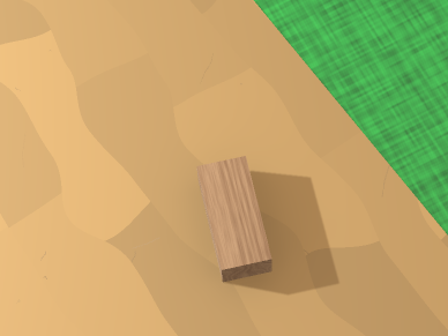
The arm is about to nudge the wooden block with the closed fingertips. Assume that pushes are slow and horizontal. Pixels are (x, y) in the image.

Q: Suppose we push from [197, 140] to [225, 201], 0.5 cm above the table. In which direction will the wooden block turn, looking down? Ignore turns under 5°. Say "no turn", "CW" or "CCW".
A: no turn
